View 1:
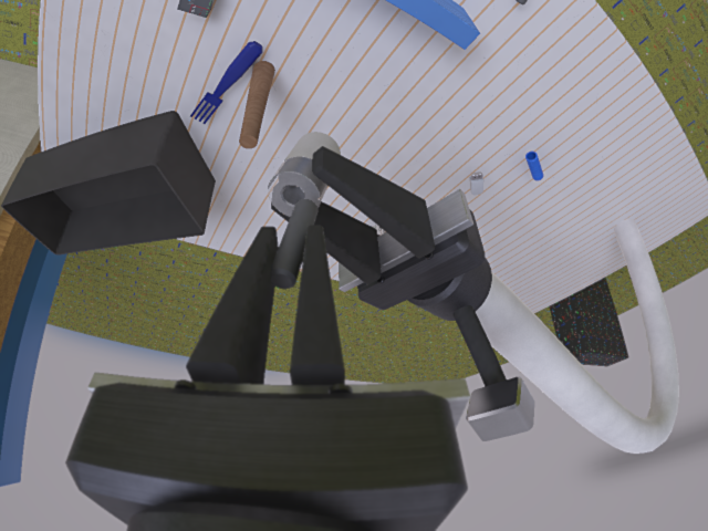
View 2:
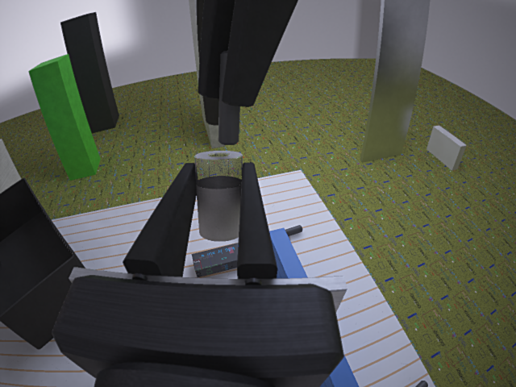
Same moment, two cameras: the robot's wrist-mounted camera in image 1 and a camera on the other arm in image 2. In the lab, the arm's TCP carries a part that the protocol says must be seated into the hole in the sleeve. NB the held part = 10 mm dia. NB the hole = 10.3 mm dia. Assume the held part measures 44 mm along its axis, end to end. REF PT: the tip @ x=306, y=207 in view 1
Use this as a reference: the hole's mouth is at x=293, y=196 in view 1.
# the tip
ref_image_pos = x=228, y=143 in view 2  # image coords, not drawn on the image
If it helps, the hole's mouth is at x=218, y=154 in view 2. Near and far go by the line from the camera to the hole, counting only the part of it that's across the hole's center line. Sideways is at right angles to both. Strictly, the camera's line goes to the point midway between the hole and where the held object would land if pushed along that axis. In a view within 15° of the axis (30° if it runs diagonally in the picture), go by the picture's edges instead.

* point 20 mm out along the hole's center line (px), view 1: x=278, y=222
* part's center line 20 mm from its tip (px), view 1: x=296, y=237
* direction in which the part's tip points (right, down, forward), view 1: [0.13, -0.66, 0.74]
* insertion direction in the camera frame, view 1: [0.20, -0.65, 0.74]
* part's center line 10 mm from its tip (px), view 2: x=229, y=123
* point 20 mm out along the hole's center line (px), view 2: x=217, y=115
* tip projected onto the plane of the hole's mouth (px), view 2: x=228, y=156
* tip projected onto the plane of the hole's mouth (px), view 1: x=311, y=198
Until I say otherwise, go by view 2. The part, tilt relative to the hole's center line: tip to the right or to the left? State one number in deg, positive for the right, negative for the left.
-2
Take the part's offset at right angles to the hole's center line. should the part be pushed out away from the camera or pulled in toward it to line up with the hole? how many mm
pushed out away from the camera, 6.5 mm
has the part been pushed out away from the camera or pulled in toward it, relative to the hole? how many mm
pulled in toward the camera, 6.5 mm
